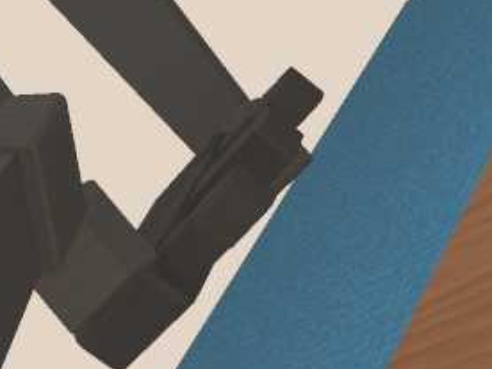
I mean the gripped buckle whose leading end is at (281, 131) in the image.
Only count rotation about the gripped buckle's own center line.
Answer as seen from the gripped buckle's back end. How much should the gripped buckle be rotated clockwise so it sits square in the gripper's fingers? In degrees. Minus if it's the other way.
-19
